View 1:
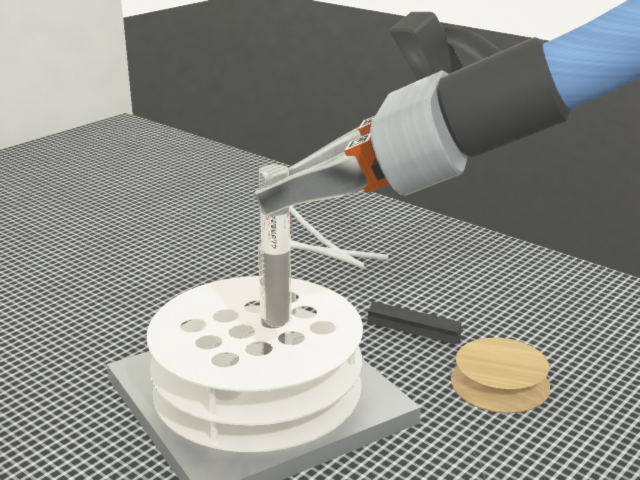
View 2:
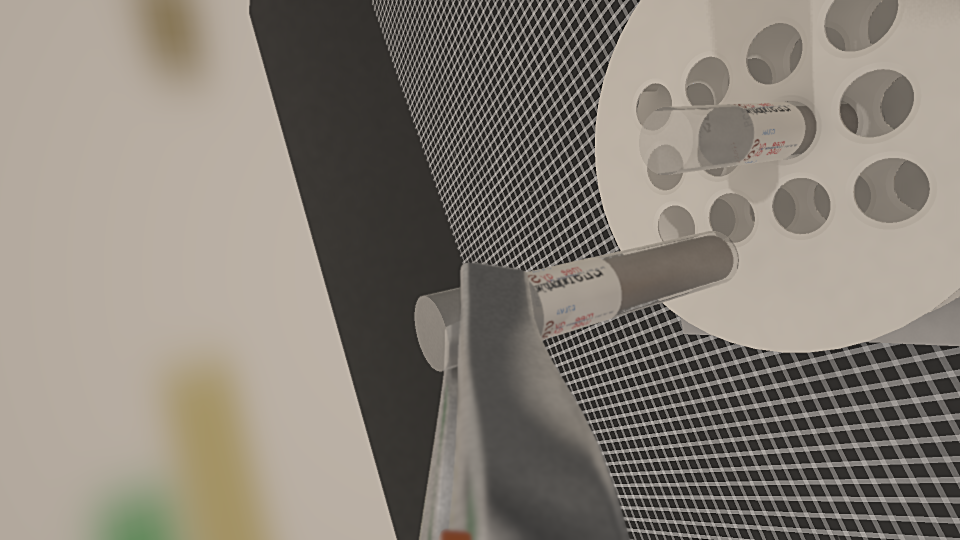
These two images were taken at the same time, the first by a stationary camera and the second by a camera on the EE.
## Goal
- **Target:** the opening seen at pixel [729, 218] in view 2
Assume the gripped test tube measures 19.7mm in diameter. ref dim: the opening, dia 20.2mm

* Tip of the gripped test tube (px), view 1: (277, 320)
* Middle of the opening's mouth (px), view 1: (258, 347)
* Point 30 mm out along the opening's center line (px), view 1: (257, 312)
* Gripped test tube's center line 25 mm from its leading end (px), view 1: (277, 289)
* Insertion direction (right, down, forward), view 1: [0.00, 0.90, 0.44]
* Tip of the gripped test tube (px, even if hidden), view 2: (715, 257)
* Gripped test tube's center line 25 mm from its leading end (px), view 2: (668, 269)
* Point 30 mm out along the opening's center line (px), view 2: (680, 229)
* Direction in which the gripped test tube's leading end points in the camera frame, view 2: [0.85, -0.18, 0.49]
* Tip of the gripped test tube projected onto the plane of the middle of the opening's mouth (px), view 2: (757, 245)
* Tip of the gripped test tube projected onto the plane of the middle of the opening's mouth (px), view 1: (278, 351)

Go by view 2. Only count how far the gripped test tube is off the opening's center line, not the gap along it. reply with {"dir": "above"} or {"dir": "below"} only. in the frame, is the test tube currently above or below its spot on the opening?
{"dir": "below"}

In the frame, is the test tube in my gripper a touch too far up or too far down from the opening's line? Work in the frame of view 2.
down

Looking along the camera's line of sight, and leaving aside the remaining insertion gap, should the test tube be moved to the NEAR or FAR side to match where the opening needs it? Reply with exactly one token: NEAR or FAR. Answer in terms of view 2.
FAR

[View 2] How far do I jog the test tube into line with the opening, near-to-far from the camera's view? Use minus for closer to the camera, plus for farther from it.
+8.6 mm

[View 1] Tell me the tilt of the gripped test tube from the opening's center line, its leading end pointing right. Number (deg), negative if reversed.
0

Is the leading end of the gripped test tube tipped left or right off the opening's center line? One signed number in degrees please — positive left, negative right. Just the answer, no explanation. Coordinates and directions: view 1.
0
